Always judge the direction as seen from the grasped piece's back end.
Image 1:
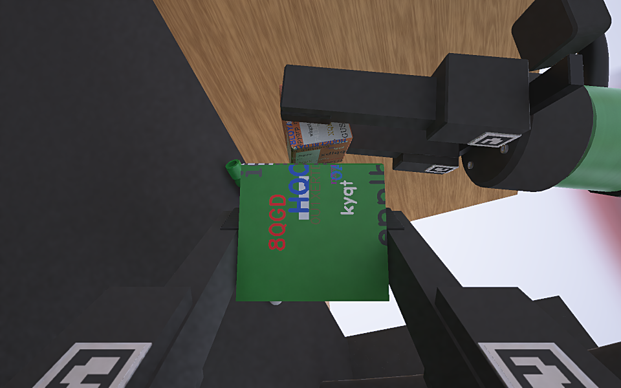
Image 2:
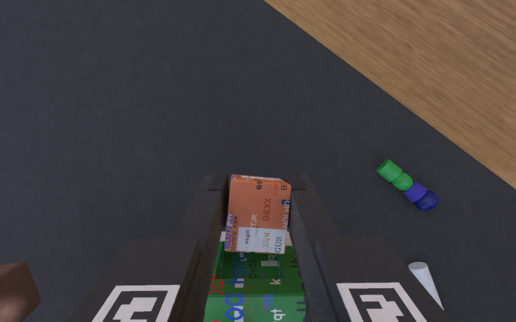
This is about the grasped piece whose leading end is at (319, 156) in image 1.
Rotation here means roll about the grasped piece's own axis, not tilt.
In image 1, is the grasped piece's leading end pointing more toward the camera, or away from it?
toward
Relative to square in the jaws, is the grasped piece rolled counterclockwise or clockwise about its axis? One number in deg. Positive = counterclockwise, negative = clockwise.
+5
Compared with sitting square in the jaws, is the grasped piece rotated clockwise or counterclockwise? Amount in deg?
counterclockwise, 5 deg
